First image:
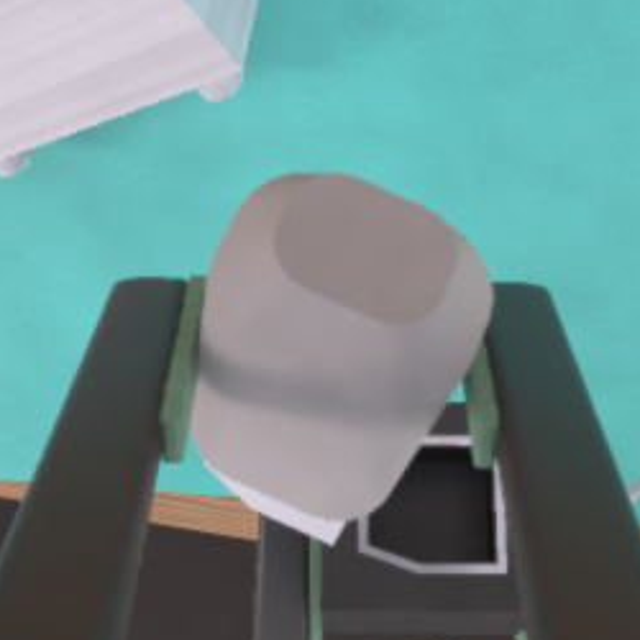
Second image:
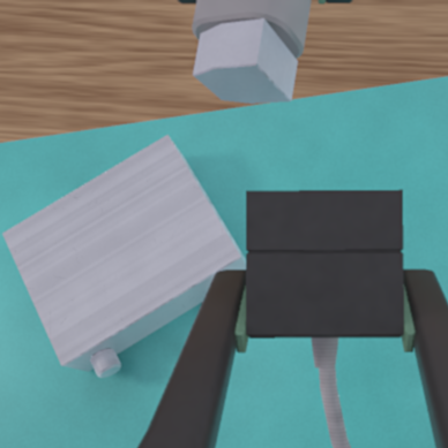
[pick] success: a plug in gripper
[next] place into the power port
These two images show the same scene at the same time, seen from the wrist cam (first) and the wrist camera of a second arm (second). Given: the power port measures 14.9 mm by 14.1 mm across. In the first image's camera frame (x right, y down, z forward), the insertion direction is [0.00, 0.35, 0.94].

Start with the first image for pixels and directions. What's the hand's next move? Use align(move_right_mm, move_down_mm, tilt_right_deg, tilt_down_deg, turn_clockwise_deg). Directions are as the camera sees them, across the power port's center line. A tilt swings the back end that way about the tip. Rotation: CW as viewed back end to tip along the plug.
align(15.6, 0.3, -9, 5, -23)
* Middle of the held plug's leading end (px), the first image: [291, 453]
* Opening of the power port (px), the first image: [431, 503]
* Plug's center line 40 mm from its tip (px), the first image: [358, 270]
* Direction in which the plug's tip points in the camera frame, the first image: [-0.15, 0.42, 0.89]
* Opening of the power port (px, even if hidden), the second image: [324, 203]
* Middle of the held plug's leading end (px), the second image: [240, 86]
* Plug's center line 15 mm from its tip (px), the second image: [253, 12]
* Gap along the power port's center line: 22.0 mm
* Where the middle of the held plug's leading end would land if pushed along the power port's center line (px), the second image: [240, 204]
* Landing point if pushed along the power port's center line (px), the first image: [297, 500]

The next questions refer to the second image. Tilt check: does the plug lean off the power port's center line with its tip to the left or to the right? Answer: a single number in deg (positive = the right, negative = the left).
-9
